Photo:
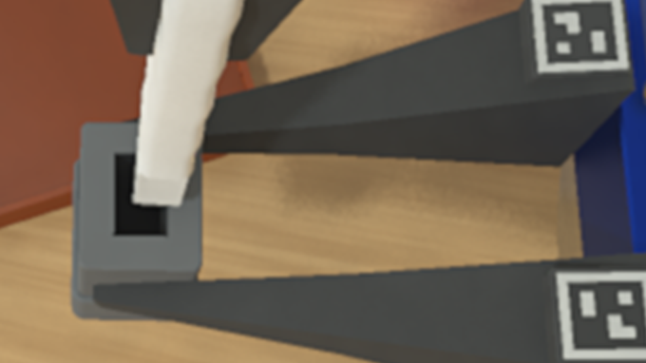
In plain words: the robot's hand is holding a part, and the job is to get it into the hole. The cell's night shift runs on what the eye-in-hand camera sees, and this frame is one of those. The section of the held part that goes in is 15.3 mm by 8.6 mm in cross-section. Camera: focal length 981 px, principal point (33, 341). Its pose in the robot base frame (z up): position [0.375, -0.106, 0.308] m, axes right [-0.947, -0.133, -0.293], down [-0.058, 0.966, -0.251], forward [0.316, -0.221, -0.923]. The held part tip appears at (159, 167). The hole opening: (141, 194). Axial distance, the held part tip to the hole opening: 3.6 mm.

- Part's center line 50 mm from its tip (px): (188, 34)
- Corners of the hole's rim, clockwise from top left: (114, 152), (168, 153), (168, 236), (113, 236)
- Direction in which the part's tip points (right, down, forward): [0.04, 0.20, 0.98]
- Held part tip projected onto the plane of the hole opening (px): (157, 174)
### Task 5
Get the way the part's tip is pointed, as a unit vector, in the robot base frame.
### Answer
[0.26, -0.02, -0.97]
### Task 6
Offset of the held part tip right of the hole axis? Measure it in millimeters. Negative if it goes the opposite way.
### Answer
2.4
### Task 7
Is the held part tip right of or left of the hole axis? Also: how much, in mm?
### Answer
Right, 2.4 mm
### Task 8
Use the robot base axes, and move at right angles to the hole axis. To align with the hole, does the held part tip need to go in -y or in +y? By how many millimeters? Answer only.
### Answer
+y, 4.4 mm
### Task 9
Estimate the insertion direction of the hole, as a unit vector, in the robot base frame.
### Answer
[0.26, -0.01, -0.97]
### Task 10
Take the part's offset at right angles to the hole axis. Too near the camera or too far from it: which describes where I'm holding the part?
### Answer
Too far from it.
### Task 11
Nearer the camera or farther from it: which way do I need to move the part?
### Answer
Nearer the camera.
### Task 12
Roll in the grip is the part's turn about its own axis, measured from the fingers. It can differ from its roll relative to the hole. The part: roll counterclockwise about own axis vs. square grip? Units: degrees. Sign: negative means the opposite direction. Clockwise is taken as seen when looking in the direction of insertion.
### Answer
0
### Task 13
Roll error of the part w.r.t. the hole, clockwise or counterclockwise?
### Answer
Clockwise
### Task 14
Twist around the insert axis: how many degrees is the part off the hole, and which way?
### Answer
4°, clockwise
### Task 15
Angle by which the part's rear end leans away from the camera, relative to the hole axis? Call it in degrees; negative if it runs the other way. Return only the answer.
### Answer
-1
